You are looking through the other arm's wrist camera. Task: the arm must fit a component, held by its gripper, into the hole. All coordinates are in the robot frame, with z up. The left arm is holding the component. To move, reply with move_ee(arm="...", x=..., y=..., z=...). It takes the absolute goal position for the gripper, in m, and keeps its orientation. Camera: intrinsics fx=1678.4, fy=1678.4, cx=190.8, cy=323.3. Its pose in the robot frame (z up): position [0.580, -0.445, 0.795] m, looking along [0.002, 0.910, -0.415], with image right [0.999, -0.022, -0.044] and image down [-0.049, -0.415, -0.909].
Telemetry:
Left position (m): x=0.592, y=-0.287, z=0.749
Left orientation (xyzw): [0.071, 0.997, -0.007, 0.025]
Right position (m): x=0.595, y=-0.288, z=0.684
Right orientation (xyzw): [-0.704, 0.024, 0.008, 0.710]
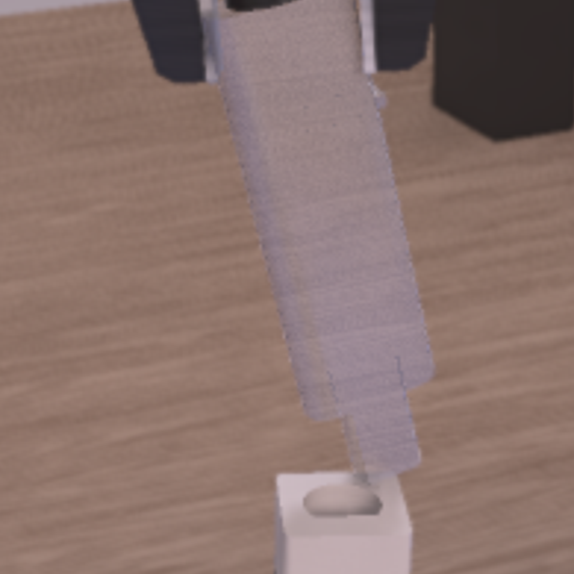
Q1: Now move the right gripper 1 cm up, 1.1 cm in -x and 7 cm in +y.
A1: move_ee(arm="right", x=0.584, y=-0.218, z=0.694)
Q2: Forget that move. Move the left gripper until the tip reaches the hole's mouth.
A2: move_ee(arm="left", x=0.587, y=-0.293, z=0.748)
